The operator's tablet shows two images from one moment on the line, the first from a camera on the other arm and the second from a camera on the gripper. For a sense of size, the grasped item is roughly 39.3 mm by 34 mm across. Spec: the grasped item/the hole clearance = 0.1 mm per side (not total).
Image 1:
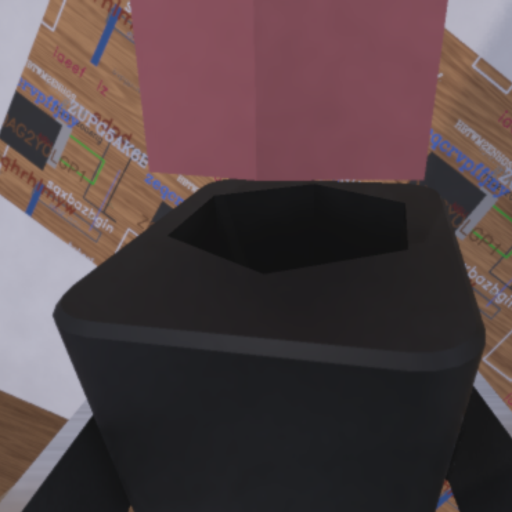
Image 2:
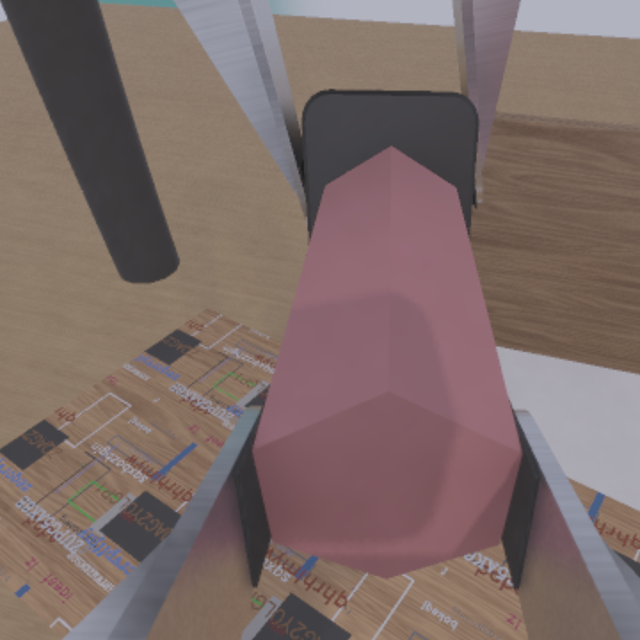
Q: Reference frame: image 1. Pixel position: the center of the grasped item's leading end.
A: (294, 172)

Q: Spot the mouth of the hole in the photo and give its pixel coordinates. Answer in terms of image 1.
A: (295, 218)

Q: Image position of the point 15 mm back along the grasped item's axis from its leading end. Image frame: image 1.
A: (296, 46)

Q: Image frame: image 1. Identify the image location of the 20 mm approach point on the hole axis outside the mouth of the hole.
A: (292, 68)

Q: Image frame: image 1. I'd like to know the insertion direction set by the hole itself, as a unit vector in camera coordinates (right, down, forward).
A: [0.02, 0.82, 0.57]

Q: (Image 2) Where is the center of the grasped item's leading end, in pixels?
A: (390, 223)

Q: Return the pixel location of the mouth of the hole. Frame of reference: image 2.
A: (392, 228)

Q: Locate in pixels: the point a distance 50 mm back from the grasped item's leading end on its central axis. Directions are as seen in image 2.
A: (389, 322)

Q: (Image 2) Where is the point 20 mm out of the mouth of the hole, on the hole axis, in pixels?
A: (392, 244)

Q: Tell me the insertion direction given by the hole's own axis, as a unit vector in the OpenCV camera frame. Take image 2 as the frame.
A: [0.00, -0.50, 0.87]

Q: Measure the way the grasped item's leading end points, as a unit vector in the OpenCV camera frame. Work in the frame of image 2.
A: [0.00, -0.66, 0.75]

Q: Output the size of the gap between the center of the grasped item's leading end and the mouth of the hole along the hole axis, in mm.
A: 7.6 mm

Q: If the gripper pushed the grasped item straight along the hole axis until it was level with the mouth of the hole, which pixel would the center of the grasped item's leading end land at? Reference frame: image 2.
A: (390, 218)

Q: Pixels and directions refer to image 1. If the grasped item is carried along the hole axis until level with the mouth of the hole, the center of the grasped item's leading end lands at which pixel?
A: (295, 224)

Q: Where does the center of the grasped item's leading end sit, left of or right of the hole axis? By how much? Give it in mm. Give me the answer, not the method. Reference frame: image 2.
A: Left, 0.5 mm

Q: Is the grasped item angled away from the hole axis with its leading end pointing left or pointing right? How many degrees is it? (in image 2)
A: 0°

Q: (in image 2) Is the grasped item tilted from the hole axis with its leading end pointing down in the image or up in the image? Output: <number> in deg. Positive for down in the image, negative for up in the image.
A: -11

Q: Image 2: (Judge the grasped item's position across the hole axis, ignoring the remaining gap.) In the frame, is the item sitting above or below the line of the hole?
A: Above

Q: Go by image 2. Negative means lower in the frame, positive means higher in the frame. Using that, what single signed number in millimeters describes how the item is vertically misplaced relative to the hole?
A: +2.6 mm
